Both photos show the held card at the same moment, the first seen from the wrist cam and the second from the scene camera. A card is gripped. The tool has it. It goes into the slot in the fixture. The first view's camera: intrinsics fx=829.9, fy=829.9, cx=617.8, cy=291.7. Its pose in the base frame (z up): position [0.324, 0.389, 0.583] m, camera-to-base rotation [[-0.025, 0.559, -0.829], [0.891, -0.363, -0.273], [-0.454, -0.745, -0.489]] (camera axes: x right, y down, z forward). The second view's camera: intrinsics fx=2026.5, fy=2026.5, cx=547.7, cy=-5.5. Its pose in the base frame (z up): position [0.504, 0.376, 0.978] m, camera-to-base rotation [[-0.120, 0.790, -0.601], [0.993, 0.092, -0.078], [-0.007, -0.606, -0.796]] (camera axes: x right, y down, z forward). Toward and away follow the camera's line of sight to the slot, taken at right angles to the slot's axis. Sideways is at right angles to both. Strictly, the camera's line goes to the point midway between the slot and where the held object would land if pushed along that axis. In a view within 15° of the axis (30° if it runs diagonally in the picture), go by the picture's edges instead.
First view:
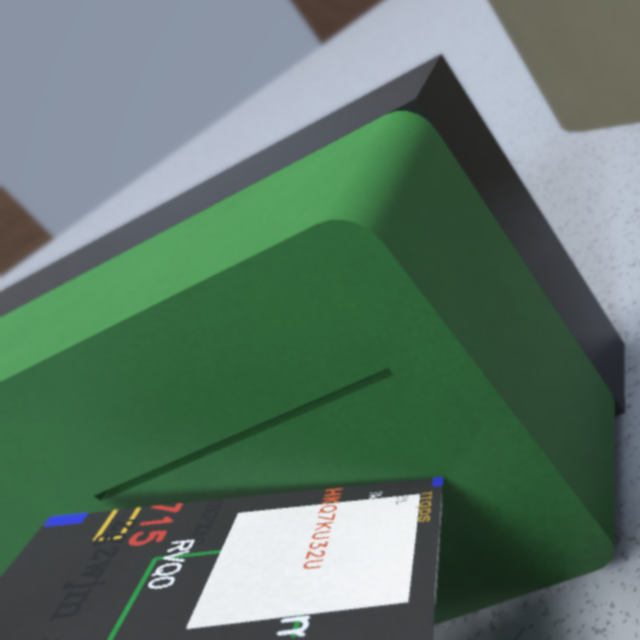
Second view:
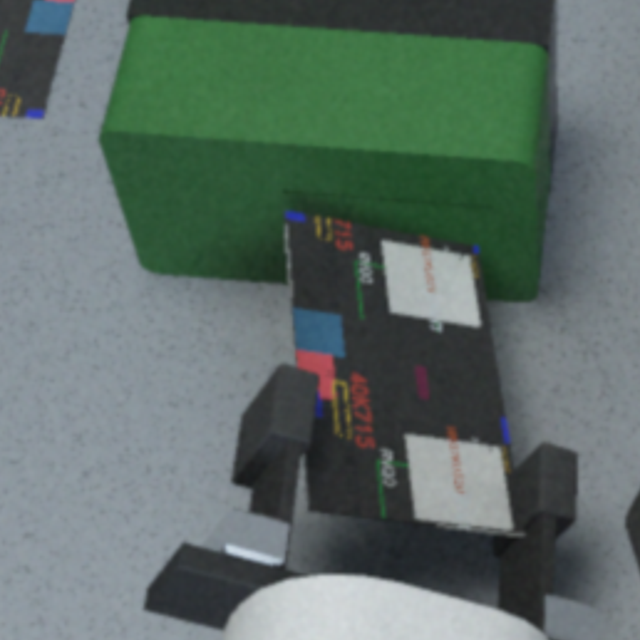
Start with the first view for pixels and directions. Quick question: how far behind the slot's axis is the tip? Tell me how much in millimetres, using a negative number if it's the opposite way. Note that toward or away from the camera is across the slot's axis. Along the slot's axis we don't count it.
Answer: 5.1

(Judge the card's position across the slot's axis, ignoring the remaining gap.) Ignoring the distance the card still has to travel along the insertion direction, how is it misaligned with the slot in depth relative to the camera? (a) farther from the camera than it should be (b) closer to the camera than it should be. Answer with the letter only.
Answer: a

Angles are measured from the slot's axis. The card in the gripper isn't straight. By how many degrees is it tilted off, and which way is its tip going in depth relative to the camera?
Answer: 15.9°, tip away from the camera

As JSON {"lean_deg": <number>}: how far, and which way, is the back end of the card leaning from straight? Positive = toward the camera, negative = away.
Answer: {"lean_deg": 15.9}

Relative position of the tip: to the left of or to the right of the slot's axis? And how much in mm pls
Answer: 5.9 mm right

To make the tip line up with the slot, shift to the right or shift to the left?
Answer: left

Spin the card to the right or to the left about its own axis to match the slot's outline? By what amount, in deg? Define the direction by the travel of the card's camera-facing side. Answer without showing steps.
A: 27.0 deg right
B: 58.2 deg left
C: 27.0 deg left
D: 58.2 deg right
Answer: C

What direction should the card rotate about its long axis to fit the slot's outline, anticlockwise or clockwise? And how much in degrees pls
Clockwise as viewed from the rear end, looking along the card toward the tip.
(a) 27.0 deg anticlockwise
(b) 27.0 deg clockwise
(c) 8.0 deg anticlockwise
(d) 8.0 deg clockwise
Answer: a

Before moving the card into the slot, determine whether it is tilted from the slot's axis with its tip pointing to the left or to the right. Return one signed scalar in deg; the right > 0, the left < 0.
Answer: -0.9

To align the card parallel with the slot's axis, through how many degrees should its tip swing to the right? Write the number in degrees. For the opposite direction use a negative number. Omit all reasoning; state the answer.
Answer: 0.9
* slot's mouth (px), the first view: (235, 438)
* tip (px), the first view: (253, 498)
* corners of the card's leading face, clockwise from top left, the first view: (60, 514), (433, 477), (433, 482), (62, 520)
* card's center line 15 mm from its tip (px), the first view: (223, 564)
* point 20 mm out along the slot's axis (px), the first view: (173, 550)
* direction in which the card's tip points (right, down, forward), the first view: [-0.16, -0.34, 0.93]
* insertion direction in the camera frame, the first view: [0.00, -0.55, 0.84]
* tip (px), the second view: (382, 229)
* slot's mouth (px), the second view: (388, 199)
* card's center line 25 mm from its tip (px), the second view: (392, 307)
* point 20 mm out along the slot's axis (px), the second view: (376, 267)
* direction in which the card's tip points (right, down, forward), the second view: [-0.15, -0.70, 0.70]
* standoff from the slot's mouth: 4.4 mm
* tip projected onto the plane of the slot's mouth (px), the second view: (385, 214)
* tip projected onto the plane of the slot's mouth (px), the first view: (264, 475)

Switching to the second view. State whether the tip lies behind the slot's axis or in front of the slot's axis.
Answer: behind

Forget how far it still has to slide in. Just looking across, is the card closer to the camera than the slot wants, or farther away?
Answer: farther away

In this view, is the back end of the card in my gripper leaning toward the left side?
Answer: No

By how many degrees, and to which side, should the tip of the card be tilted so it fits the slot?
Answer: 12.7° to the right
